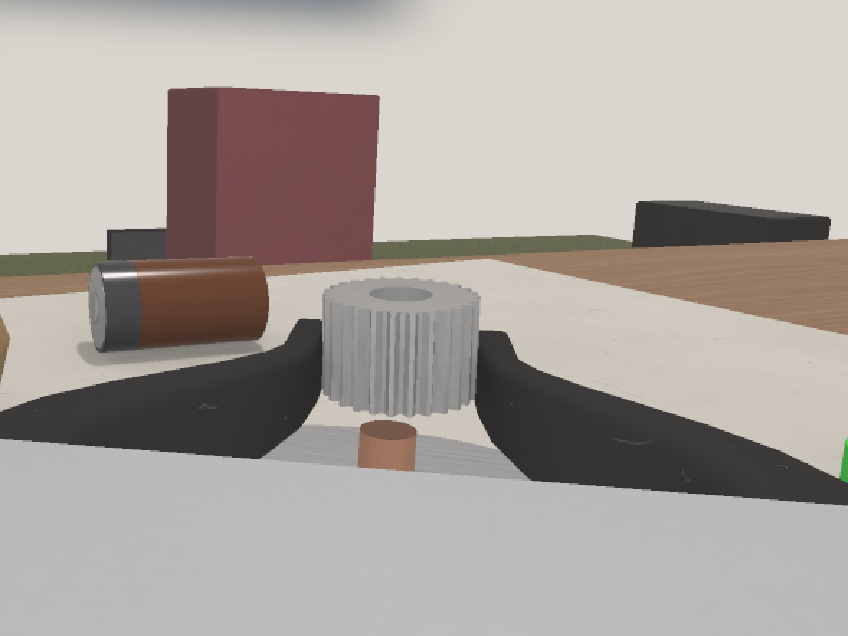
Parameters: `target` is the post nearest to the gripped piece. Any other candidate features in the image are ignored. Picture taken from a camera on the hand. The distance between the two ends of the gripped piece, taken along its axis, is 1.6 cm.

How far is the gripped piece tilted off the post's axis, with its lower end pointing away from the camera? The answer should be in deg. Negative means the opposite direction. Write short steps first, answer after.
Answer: Lower end at x=398, y=389
10 mm back along its center line: x=400, y=328
If it were straight, that would be at x=401, y=327
The difference has a component of 0.6 px towards the camera
At about 1.5 px/mm, that's 0.6 / 1.5 = 0.4 mm
Its top leans asin(0.4 / 10) = 2° that way, so its lower end points away from the camera
Final answer: 2
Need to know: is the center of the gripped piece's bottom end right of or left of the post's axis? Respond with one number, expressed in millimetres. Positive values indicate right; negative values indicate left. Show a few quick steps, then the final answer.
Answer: Lower end at x=398, y=389, post at x=388, y=429
Gap along the axis ≈ 7.7 mm
Pushed straight on, it lands at x=395, y=435
Its miss has a component of 7.9 px right
Scale that way ≈ 6.22 px/mm
Offset = 7.9 / 6.22 = 1.3 mm
Final answer: 1.3
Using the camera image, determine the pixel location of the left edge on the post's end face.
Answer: x=359, y=427
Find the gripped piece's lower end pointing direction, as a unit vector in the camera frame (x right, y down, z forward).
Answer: [-0.01, 0.98, 0.21]
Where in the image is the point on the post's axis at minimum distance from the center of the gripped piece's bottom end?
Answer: x=390, y=384
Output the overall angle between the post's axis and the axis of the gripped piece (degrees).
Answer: 3
